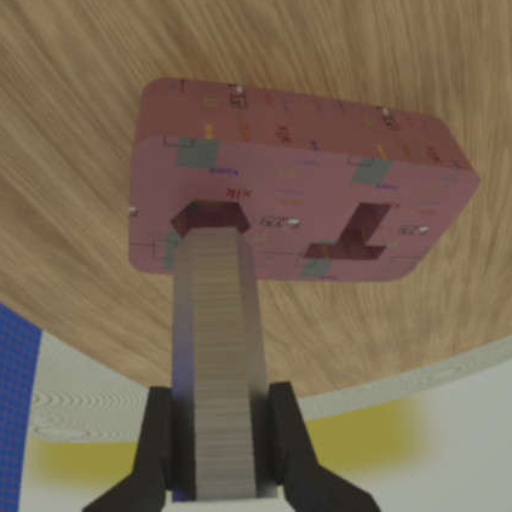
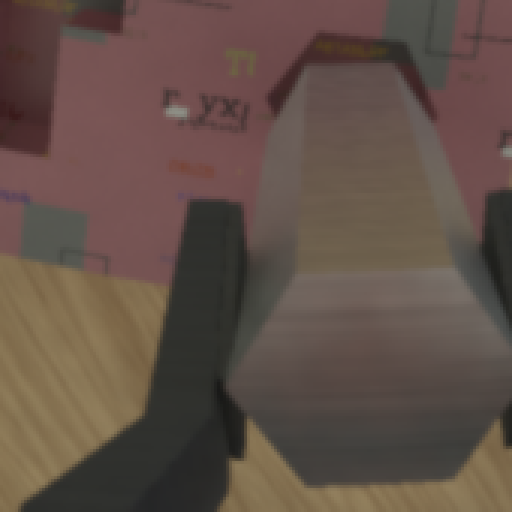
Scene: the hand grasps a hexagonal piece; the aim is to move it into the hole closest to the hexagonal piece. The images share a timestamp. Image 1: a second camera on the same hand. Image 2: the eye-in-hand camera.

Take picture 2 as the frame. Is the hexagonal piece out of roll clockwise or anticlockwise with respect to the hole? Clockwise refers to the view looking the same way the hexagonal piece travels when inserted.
anticlockwise

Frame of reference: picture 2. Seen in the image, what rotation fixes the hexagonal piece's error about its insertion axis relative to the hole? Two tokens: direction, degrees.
clockwise 9
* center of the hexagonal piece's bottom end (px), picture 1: (213, 249)
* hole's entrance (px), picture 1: (210, 224)
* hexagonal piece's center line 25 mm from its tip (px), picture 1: (216, 312)
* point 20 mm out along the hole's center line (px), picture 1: (212, 270)
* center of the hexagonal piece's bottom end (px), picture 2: (351, 133)
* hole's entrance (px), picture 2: (352, 108)
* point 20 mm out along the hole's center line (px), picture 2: (355, 141)
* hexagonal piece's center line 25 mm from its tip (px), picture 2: (356, 182)
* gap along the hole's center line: 12 mm
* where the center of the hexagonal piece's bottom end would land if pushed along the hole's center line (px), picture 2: (349, 114)
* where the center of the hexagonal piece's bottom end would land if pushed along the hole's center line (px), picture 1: (212, 222)
